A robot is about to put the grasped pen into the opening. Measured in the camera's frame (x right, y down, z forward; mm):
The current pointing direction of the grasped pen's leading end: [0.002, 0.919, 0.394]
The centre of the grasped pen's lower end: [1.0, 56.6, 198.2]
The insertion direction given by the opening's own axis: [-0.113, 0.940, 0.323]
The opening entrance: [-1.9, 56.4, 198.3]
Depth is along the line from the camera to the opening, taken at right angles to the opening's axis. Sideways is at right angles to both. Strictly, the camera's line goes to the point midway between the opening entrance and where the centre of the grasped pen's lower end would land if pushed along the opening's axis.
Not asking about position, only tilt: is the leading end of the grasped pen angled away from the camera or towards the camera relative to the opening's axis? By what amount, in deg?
5° away
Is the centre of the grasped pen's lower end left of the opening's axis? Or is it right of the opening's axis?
Right
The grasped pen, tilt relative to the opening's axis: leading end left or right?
Right
